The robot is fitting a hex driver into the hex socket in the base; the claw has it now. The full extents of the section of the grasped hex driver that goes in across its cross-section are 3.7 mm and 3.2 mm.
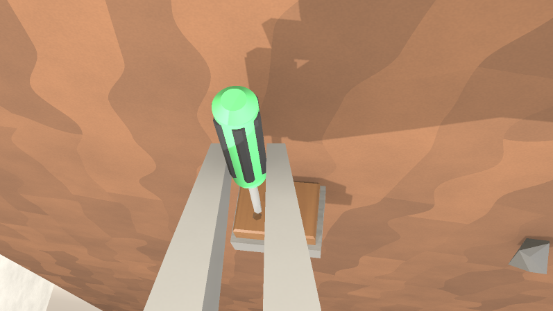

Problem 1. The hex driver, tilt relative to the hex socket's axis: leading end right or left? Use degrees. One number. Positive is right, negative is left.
-2
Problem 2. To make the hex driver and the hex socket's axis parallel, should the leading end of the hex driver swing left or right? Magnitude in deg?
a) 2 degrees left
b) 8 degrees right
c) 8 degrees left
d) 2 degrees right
d
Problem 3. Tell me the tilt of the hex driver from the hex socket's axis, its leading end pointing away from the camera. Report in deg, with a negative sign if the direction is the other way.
1
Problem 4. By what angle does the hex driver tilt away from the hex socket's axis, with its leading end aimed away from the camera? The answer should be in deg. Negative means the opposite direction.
1
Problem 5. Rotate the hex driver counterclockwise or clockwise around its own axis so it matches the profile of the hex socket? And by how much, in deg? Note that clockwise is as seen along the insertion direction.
Can't tell exactly from this view: somewhere between 12 degrees clockwise and 20 degrees counterclockwise. A closer look or another angle would help.
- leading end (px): (258, 210)
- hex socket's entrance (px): (257, 215)
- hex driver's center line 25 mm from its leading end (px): (253, 190)
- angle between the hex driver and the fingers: 60 degrees
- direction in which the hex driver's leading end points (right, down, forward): [0.04, 0.43, 0.90]
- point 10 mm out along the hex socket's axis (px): (254, 208)
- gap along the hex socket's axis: 1.7 mm
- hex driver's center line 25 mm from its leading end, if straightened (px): (250, 189)
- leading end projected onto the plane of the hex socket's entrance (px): (258, 211)
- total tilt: 3 degrees
